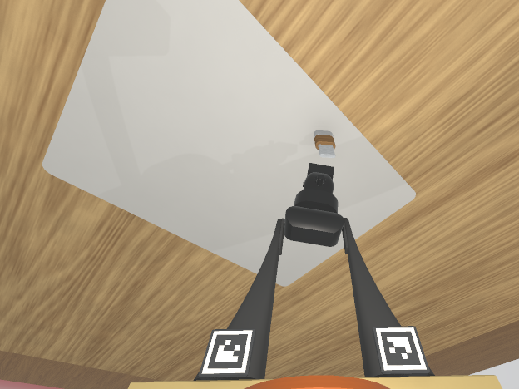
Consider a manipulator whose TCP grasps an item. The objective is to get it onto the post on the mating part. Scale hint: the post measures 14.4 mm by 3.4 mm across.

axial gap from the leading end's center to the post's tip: 27 mm
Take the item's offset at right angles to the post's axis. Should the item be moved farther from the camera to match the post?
Yes
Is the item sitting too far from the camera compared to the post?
No
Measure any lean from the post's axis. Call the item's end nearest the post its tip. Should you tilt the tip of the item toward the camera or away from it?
away
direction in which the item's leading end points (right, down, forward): [0.09, -0.70, 0.71]
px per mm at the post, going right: 1.1
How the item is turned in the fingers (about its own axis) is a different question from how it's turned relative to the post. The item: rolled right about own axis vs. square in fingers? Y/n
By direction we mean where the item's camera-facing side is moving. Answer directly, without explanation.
yes
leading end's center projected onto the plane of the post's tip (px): [318, 154]
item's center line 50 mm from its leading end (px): [315, 210]
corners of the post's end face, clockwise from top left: [320, 153], [335, 154], [335, 158], [319, 157]
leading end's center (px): [320, 169]
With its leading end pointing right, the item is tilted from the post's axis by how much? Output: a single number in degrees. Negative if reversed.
10
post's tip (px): [327, 155]
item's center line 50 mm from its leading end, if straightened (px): [327, 206]
